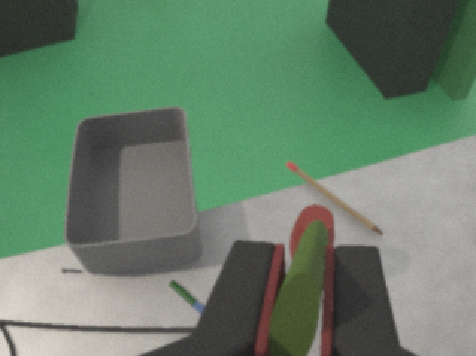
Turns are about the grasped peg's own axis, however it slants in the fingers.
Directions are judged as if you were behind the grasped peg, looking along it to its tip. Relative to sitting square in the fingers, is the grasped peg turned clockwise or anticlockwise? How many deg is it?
clockwise, 11°
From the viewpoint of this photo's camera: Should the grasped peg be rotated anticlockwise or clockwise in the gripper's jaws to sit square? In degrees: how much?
anticlockwise, 11°
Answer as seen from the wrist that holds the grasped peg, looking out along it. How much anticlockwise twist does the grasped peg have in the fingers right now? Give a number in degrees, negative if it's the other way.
-11
